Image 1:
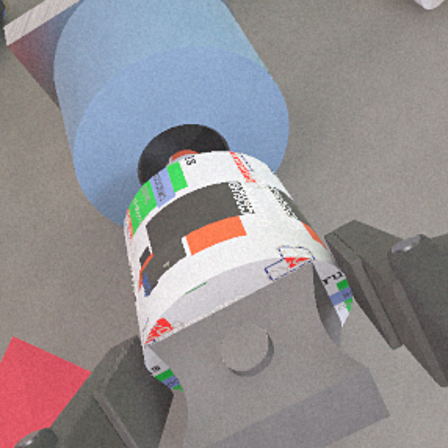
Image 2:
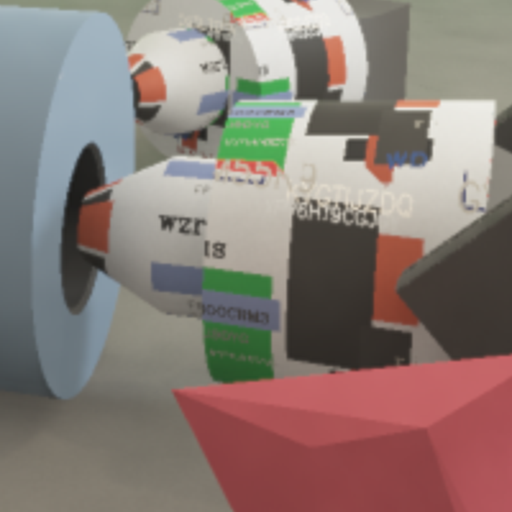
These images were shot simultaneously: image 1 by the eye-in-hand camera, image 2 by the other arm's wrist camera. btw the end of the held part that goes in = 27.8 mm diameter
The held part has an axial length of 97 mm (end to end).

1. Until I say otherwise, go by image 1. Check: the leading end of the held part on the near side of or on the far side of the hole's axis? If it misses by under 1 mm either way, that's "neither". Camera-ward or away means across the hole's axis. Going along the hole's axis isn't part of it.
neither
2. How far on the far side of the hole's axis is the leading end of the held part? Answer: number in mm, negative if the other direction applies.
-1
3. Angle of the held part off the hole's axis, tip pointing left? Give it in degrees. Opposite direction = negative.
0
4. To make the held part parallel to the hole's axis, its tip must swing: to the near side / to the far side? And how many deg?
0 deg
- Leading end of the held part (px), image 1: (184, 166)
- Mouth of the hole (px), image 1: (185, 166)
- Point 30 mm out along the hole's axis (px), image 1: (211, 230)
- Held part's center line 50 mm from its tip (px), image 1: (230, 280)
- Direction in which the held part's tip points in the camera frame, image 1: [-0.31, -0.77, 0.56]
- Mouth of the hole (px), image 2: (84, 228)
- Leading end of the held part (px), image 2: (87, 225)
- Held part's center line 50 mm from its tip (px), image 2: (372, 255)
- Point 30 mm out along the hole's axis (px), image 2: (251, 246)
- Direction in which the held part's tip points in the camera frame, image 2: [-0.95, -0.06, 0.31]
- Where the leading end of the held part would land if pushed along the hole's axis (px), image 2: (84, 225)
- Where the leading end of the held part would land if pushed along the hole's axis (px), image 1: (183, 165)
